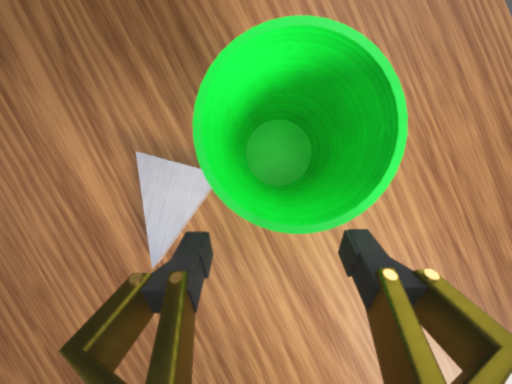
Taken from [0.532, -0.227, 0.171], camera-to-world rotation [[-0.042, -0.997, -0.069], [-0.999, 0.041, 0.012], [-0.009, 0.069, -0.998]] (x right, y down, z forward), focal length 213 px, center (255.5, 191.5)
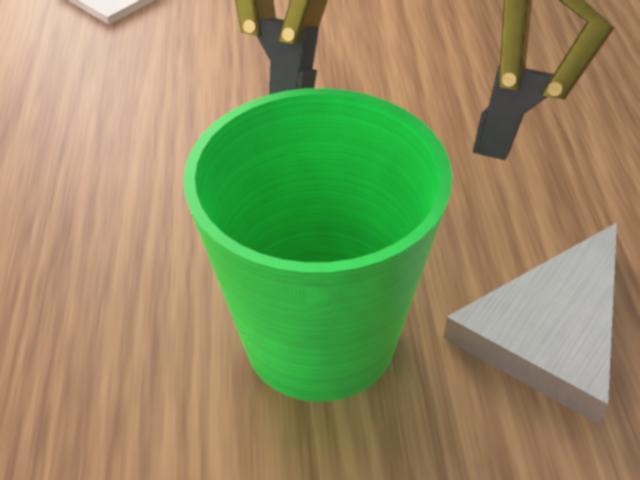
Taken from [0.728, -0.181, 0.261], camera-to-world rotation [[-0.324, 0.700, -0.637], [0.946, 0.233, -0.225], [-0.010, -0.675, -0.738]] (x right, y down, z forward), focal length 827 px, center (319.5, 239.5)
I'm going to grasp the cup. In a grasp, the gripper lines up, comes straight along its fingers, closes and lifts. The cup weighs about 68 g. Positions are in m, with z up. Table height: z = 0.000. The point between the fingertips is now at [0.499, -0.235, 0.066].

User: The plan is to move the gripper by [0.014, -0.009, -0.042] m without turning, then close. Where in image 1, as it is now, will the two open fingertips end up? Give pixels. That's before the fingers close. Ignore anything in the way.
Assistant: [235, 205] and [329, 203]

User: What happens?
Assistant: A finger catches its edge, and pushes it aside.
